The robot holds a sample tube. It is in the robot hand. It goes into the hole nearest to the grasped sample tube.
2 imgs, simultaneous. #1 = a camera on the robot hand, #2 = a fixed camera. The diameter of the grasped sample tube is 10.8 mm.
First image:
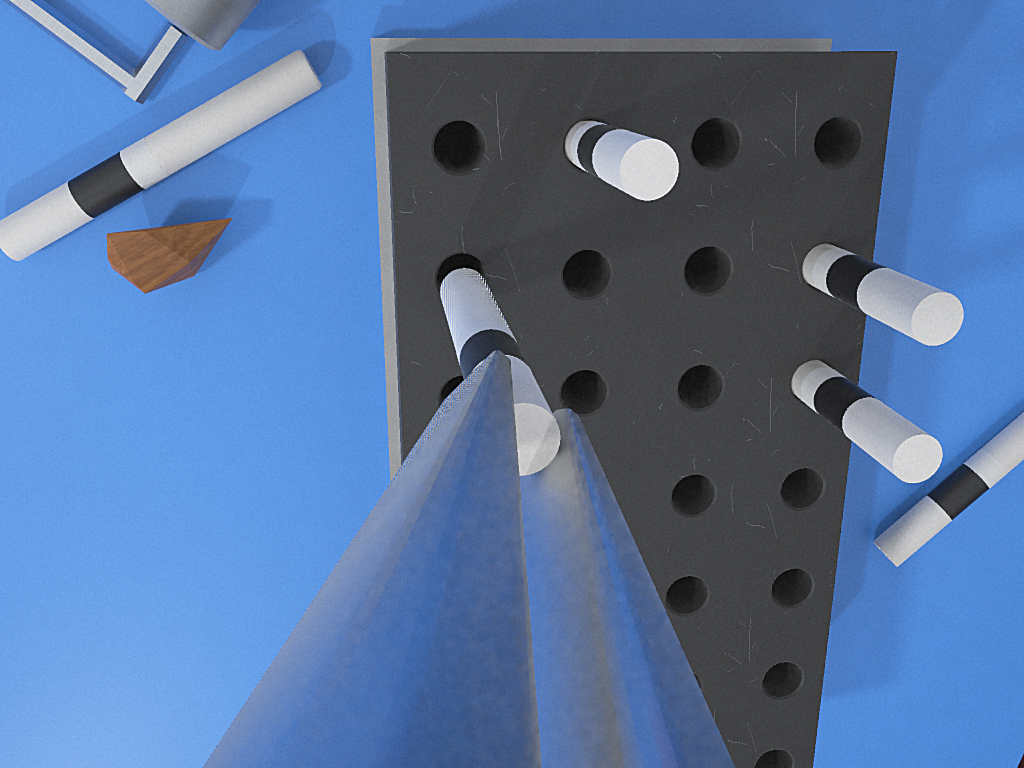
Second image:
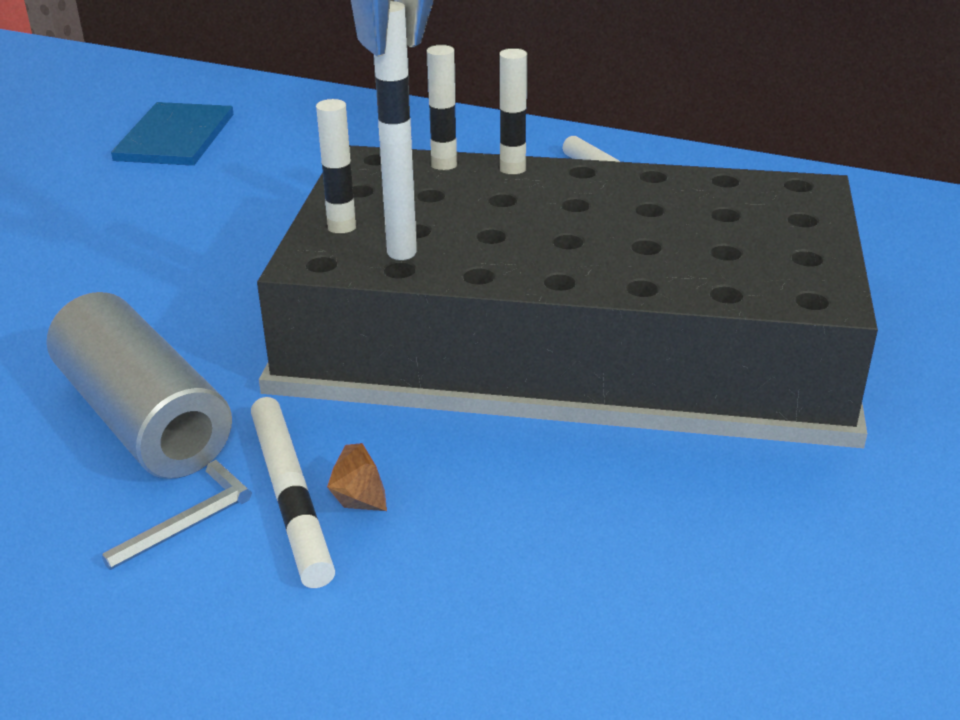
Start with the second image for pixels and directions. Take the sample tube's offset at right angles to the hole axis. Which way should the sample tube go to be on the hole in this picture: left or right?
left
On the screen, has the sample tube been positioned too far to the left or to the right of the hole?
It has been positioned too far to the right.
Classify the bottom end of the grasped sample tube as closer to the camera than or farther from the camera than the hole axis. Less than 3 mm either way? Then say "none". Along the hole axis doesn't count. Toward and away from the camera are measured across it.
none
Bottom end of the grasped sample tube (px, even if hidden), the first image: (463, 290)
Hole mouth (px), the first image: (462, 278)
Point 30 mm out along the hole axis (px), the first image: (474, 309)
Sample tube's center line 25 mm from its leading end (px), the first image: (474, 318)
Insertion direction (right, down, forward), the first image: [-0.13, -0.32, 0.94]
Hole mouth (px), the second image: (399, 269)
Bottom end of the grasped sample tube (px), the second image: (401, 253)
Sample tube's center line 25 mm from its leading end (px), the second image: (398, 191)
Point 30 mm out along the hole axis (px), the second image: (395, 196)
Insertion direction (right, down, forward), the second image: [0.01, 0.81, 0.58]
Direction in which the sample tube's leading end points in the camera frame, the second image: [0.01, 0.81, 0.58]
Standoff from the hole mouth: 7 mm
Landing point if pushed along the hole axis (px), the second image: (402, 270)
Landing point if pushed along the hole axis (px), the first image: (461, 283)
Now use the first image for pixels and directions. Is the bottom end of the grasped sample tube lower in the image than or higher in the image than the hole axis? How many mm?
1 mm lower
